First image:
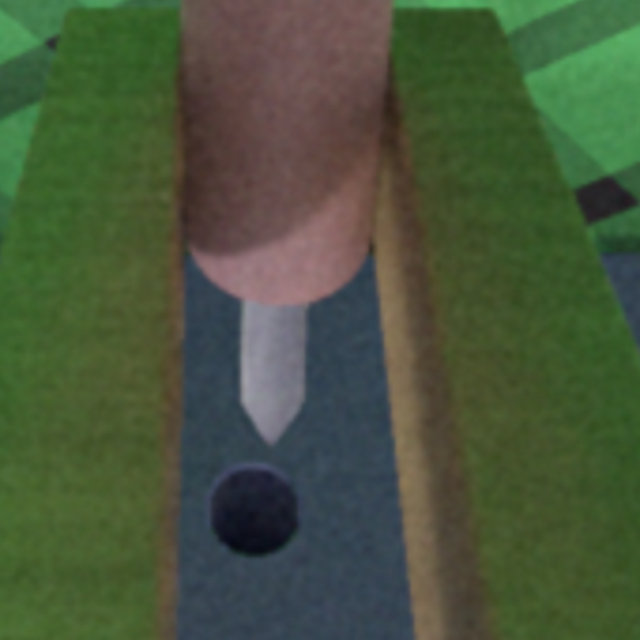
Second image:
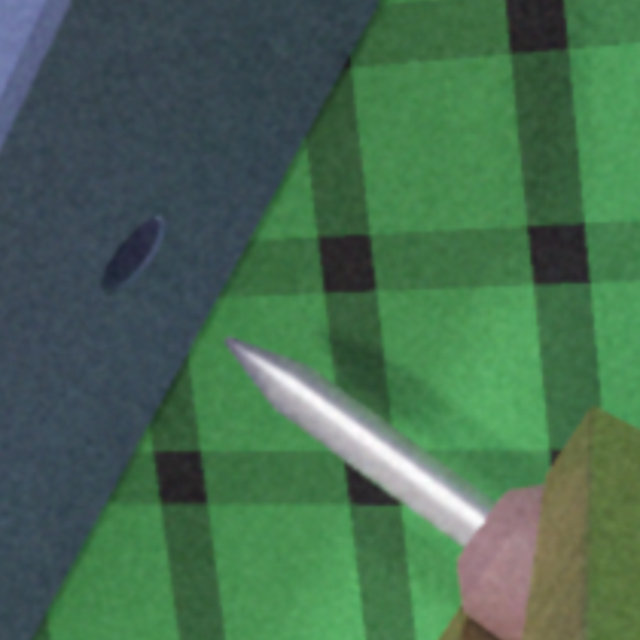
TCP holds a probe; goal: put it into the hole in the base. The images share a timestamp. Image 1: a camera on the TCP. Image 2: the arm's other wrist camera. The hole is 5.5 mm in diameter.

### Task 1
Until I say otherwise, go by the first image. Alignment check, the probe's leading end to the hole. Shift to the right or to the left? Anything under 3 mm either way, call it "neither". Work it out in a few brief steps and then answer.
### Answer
Tip at (270, 441), hole at (253, 509)
Gap along the axis ≈ 8.0 mm
Pushed straight in, it lands at (268, 508)
Its miss has a component of 15.1 px to the right
Scale that way ≈ 16.36 px/mm
Offset = 15.1 / 16.36 = 0.9 mm
Answer: neither
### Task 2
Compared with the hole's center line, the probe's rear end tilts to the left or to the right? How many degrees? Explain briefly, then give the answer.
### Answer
Tip at (270, 441)
30 mm back along its center line: (282, 129)
If it were straight, that would be at (280, 128)
The difference has a component of 1.7 px to the right
At about 20.65 px/mm, that's 1.7 / 20.65 = 0.1 mm
Its rear end leans asin(0.1 / 30) = 0° that way
Answer: 0°
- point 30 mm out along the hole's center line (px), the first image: (259, 225)
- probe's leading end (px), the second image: (226, 339)
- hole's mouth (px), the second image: (134, 256)
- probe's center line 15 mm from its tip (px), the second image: (415, 477)
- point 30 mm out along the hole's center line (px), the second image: (514, 532)
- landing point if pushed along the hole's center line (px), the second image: (128, 267)
